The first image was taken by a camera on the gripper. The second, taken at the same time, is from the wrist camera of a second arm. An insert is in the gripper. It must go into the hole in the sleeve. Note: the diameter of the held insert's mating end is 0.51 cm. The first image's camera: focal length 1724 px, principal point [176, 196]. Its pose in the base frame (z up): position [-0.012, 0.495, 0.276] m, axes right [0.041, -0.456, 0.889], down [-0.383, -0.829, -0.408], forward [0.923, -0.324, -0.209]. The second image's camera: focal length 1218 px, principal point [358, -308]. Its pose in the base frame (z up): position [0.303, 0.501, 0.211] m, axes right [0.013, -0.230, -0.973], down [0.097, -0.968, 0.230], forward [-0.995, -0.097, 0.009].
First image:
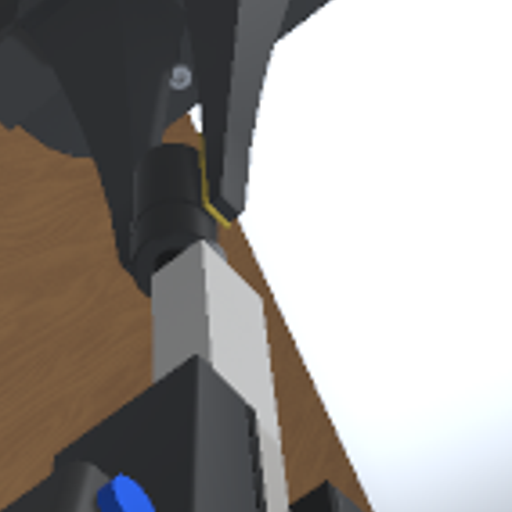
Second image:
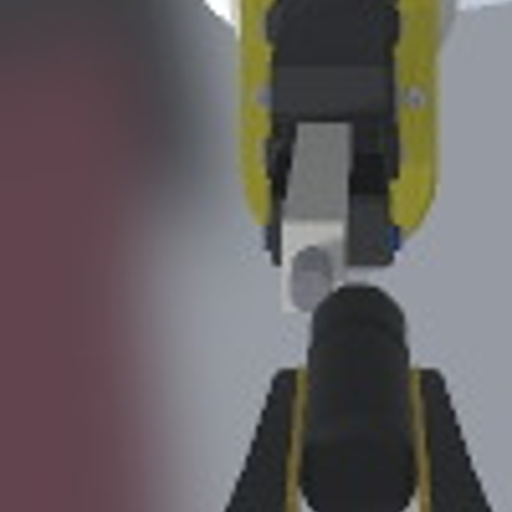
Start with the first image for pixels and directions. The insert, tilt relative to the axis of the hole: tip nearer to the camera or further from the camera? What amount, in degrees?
nearer, 2 degrees
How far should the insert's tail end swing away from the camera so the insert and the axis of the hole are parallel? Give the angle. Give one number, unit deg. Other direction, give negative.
-2
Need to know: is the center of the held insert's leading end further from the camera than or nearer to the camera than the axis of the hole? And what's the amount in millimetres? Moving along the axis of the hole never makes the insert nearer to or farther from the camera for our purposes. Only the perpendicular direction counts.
nearer, 4.6 mm
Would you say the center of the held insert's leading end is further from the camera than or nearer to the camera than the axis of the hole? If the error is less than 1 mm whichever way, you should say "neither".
nearer
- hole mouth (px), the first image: [175, 269]
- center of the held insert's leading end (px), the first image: [204, 258]
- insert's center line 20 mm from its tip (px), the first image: [212, 354]
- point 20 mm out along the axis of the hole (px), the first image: [178, 358]
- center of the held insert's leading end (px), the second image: [310, 292]
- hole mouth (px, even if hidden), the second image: [358, 330]
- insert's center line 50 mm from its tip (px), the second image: [325, 143]
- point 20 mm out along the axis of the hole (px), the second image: [358, 247]
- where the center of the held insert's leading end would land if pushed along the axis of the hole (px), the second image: [308, 317]
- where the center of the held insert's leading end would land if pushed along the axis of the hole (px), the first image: [203, 235]
